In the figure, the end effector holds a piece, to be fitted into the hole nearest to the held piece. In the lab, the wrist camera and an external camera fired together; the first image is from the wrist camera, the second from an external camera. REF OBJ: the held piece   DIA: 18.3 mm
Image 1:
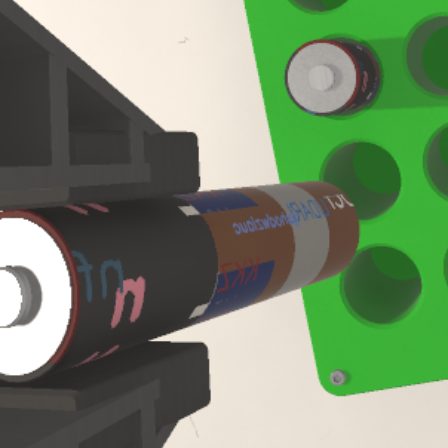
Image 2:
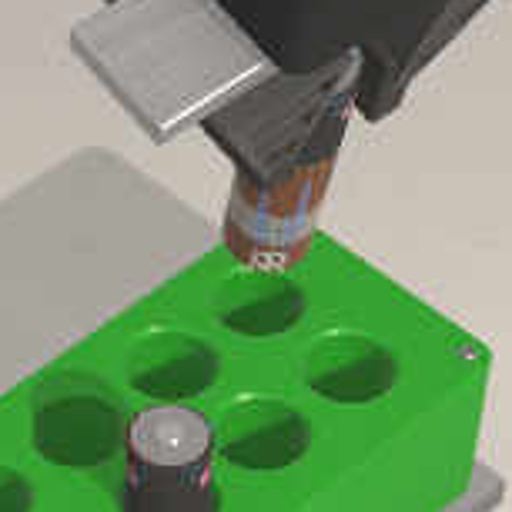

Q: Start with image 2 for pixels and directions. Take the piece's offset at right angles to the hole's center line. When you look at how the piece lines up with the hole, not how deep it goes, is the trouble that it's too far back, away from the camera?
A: Yes

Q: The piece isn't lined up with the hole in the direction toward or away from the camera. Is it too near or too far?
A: Too far

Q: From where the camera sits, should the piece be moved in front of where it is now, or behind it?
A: in front

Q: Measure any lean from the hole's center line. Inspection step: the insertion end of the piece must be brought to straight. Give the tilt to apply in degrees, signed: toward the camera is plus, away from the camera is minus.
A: 16°

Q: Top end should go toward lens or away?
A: away

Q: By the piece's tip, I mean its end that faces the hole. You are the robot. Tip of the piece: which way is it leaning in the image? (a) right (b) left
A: b

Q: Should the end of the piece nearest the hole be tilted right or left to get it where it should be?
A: right

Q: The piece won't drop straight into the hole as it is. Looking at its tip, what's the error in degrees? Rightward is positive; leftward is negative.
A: -6°

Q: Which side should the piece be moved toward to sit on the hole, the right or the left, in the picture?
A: right
